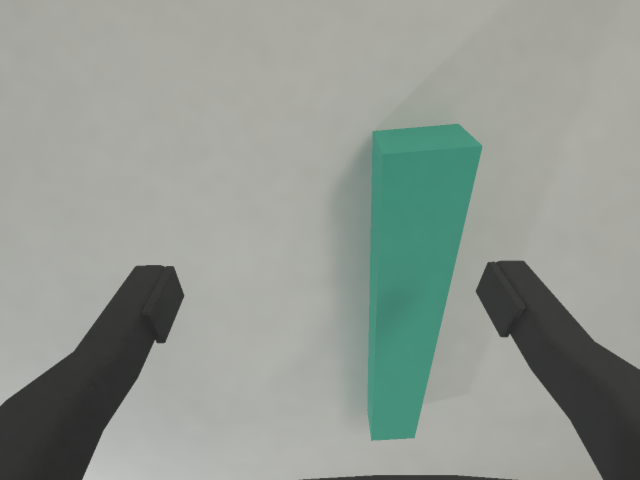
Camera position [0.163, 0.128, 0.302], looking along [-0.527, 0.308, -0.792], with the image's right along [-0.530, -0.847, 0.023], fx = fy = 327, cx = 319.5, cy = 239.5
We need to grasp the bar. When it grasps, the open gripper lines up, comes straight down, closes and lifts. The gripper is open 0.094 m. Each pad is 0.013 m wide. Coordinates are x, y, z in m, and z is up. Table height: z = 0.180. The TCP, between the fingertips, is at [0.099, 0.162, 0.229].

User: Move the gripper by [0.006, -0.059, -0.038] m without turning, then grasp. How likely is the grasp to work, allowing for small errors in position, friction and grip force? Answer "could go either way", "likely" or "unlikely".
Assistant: could go either way
